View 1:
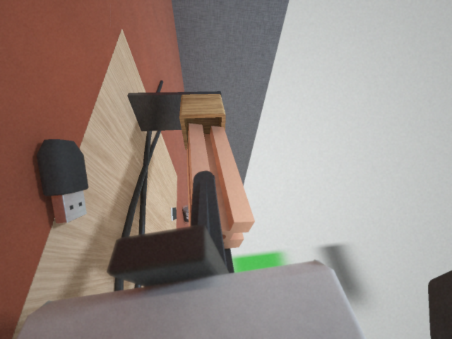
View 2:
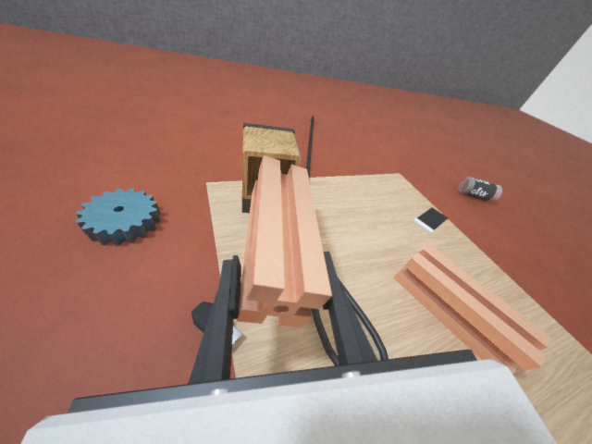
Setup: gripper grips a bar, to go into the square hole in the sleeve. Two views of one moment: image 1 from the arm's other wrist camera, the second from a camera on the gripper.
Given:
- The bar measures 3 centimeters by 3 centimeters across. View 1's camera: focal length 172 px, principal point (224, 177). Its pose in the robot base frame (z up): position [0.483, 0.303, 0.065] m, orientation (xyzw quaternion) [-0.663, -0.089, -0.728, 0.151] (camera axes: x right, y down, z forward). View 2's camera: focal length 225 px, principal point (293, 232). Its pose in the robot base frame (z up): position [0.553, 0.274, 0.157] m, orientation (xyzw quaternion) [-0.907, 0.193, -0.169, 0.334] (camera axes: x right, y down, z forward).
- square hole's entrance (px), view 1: (204, 133)
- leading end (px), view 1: (204, 140)
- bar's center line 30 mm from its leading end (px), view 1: (207, 161)
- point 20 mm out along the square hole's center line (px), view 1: (205, 148)
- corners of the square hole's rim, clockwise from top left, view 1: (183, 118), (221, 117), (220, 146), (188, 147)
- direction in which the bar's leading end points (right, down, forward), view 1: [-0.17, -0.70, 0.69]
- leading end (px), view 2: (278, 181)
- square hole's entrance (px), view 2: (270, 178)
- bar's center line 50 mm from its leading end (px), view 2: (279, 232)
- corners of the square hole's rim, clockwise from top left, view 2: (248, 155), (296, 160), (288, 197), (246, 195)
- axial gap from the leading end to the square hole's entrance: 2.5 mm
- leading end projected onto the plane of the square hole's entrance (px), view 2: (278, 179)
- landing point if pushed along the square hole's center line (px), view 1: (204, 138)
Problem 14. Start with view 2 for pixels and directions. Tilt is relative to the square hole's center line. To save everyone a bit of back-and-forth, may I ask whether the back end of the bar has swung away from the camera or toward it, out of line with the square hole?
Toward
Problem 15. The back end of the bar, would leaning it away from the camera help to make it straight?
Yes
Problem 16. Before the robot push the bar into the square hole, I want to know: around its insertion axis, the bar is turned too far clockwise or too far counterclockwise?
Too far clockwise
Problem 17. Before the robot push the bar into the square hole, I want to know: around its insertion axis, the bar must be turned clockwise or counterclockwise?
Counterclockwise
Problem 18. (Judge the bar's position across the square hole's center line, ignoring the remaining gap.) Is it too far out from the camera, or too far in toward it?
Too far out from the camera, 1.3 mm.
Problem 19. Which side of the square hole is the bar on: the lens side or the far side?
the far side
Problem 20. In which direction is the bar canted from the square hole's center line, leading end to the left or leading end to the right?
right
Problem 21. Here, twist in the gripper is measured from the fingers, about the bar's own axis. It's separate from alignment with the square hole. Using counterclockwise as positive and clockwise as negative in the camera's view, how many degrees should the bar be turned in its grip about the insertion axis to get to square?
+21°
